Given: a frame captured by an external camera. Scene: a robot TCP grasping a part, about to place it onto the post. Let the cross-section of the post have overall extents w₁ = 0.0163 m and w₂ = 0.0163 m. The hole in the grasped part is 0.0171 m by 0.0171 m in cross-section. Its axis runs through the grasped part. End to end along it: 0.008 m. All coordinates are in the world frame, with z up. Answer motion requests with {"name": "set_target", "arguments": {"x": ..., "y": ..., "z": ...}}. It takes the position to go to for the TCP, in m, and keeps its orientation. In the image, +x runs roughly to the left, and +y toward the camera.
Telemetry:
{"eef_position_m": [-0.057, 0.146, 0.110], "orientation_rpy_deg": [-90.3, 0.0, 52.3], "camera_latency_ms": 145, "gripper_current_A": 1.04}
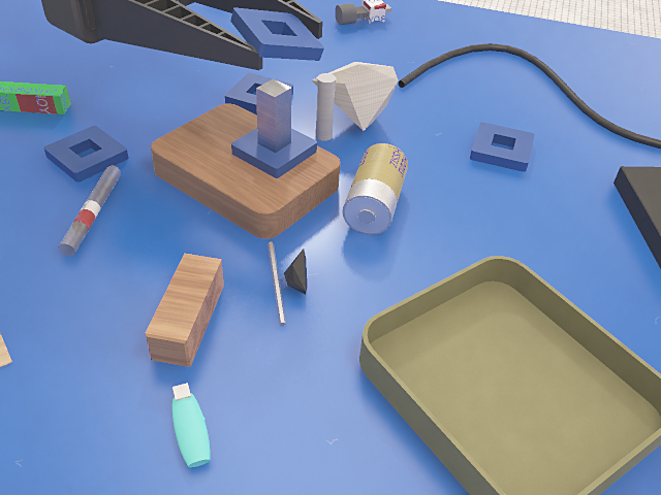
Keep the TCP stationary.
{"name": "set_target", "arguments": {"x": -0.057, "y": 0.146, "z": 0.110}}
